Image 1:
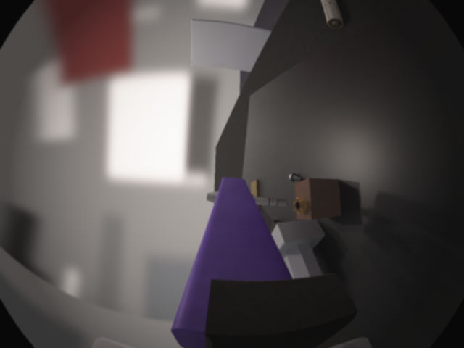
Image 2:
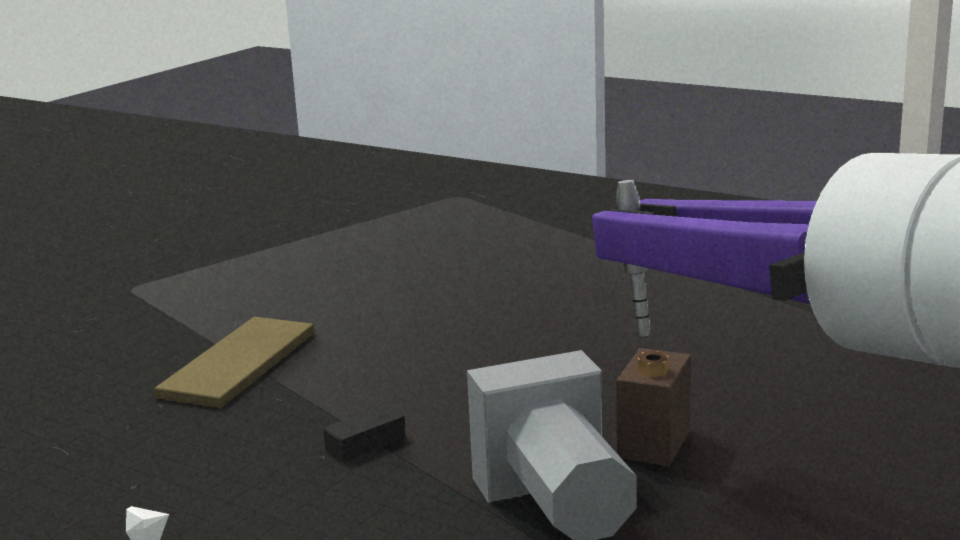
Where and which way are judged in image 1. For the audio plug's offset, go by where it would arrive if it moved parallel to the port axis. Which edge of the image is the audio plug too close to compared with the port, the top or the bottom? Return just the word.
top
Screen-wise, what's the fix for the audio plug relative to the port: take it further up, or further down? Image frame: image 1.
Take it further down on the screen.
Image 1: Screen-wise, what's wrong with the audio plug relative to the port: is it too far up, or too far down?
It's too far up on the screen.
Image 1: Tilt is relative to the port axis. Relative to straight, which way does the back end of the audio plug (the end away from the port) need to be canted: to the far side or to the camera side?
Camera side
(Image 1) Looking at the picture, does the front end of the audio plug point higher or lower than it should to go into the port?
lower
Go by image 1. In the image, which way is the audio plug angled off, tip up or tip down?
Tip down
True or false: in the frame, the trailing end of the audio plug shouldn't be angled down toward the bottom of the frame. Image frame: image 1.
False
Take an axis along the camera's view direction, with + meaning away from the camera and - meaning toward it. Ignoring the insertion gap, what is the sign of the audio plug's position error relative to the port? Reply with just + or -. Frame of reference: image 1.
+
